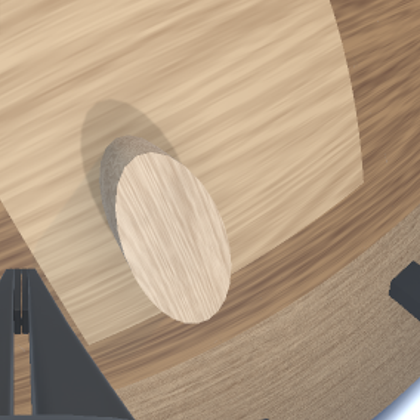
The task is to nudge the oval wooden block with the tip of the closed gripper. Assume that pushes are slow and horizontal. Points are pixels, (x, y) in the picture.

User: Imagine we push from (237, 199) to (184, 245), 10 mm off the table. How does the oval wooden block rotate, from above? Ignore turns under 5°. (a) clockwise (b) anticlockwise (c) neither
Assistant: a
